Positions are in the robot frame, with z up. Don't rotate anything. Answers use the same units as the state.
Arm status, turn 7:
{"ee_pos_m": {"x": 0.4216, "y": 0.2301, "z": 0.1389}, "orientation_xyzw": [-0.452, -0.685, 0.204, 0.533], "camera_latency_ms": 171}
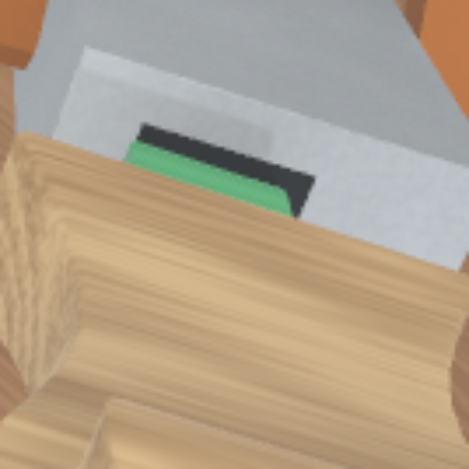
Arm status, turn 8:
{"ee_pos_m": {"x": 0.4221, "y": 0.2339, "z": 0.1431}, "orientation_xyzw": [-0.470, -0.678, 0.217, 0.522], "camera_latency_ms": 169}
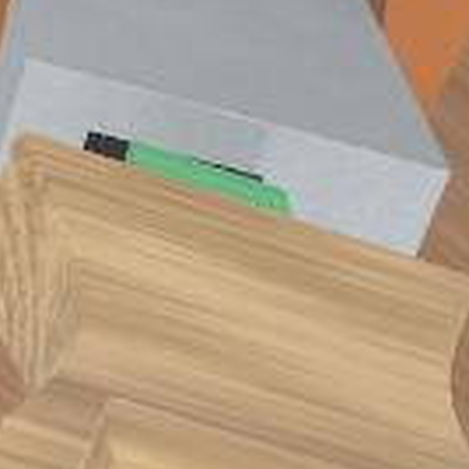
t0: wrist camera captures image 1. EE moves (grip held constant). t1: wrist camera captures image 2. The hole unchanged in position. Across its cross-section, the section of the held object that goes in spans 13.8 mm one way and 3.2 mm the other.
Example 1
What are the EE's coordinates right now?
{"x": 0.4221, "y": 0.2339, "z": 0.1431}
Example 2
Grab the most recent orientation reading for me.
[-0.470, -0.678, 0.217, 0.522]
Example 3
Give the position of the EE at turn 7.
{"x": 0.4216, "y": 0.2301, "z": 0.1389}
